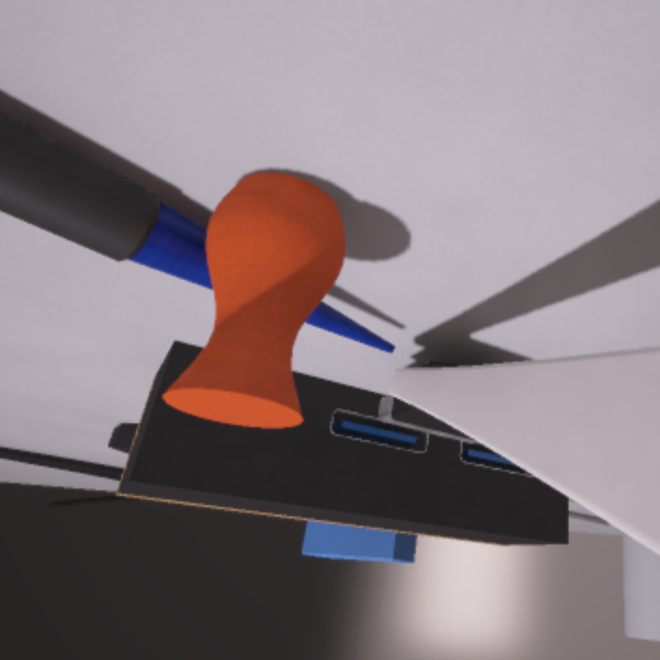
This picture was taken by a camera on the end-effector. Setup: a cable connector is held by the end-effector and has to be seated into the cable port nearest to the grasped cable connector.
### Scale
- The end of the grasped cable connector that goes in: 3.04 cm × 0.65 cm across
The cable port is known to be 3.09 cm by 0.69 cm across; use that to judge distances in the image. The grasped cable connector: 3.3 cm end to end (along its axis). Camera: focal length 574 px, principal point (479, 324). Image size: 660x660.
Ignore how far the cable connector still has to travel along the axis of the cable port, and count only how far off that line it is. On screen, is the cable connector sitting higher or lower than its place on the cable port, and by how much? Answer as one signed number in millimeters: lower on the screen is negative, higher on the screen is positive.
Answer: -1.9 mm

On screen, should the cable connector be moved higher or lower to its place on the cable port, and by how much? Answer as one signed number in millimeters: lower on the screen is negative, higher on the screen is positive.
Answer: +1.9 mm

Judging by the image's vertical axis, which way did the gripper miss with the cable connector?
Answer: Down

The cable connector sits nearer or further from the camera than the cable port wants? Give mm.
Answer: Further, 3.2 mm.

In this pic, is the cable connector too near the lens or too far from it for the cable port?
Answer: Too far

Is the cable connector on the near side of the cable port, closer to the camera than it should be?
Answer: No
